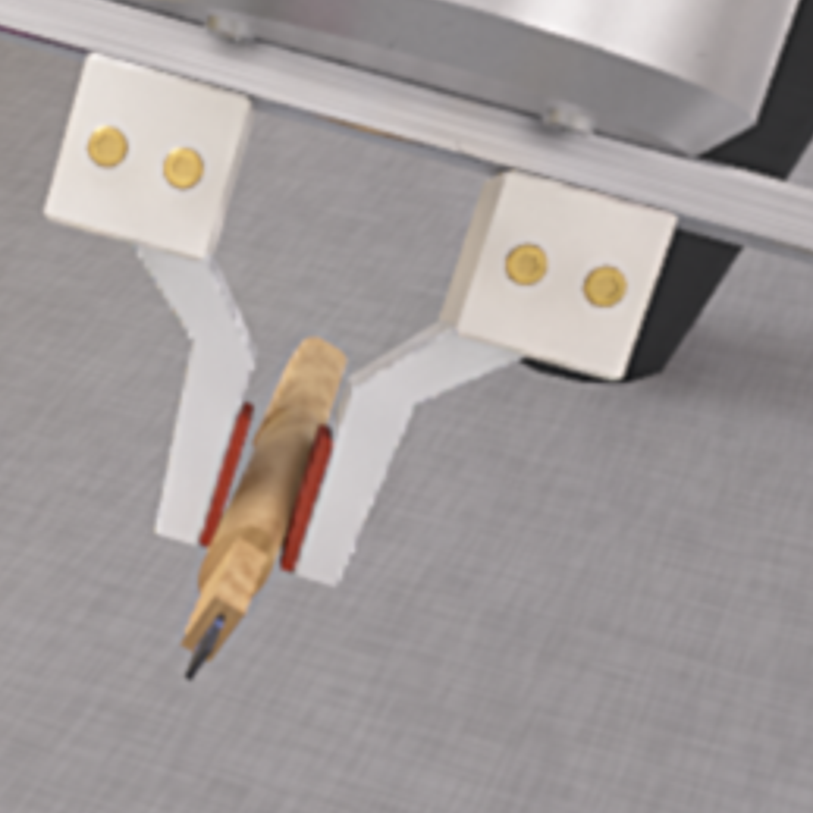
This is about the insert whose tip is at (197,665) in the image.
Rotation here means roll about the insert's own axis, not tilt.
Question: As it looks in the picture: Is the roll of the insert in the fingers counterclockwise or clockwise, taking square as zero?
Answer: Clockwise

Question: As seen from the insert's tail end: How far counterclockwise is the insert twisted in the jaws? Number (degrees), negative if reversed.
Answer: 15

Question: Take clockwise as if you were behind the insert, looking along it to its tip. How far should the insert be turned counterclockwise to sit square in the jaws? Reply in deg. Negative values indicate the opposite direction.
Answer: -15
